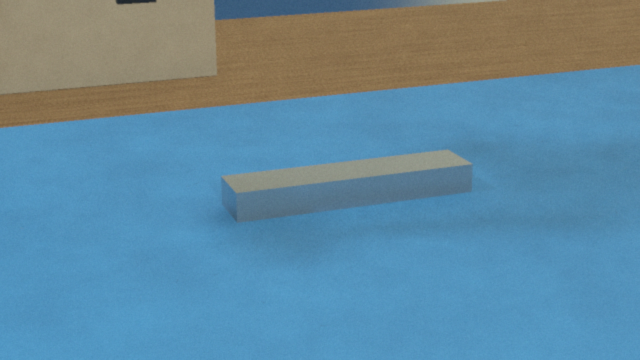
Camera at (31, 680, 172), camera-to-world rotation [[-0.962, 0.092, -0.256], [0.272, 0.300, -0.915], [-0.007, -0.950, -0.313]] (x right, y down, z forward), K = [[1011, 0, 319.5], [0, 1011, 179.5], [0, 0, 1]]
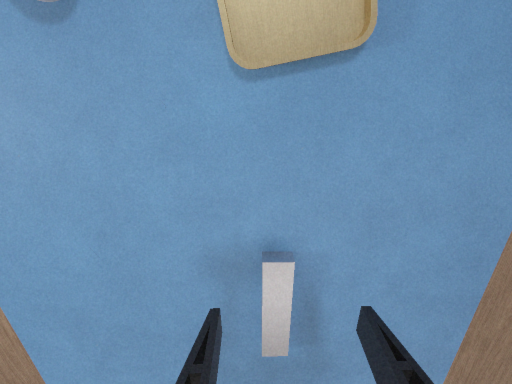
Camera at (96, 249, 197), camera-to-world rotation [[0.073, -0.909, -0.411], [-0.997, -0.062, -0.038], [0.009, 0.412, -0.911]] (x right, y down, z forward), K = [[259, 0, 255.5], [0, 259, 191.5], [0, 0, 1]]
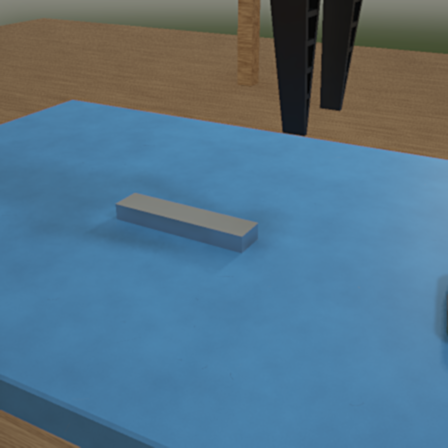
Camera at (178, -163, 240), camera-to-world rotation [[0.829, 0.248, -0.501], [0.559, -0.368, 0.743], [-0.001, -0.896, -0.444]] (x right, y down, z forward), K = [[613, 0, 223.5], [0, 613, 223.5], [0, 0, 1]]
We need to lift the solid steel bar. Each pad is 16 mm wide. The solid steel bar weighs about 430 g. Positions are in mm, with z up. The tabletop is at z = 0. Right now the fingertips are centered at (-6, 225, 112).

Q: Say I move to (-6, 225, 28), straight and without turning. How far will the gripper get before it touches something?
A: All the way

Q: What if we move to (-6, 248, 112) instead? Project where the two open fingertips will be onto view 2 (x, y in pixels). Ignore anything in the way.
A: (170, 318) and (308, 316)

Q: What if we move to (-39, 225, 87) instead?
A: (224, 323) and (330, 321)

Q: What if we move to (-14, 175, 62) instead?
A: (304, 267) and (400, 266)

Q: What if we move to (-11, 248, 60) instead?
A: (193, 255) and (292, 254)
